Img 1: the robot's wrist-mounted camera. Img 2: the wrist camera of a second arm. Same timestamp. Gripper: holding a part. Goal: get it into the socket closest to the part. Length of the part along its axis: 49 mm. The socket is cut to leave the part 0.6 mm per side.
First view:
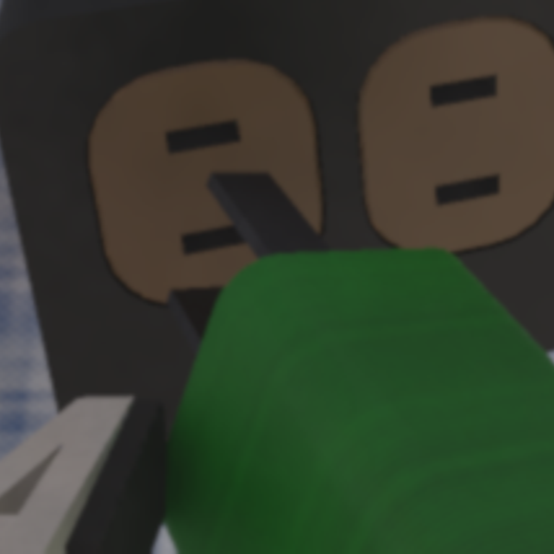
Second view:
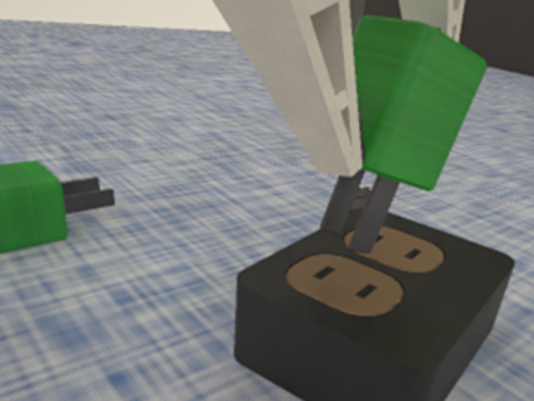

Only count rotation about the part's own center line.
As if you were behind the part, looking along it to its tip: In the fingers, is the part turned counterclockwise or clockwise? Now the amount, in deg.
Clockwise, 28°

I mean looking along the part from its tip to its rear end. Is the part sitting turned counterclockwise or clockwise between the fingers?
Counterclockwise
